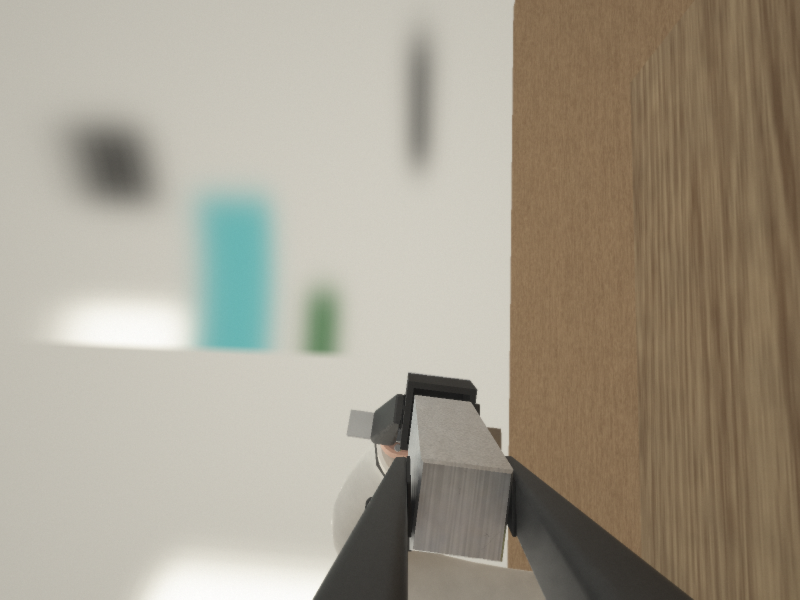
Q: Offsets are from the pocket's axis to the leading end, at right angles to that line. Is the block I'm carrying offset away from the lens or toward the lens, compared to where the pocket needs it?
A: It's offset toward the lens.
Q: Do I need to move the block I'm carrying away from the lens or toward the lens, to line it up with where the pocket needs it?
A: I need to move it away from the lens.
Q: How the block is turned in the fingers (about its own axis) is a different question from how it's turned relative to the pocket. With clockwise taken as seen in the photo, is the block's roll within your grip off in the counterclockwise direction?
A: No
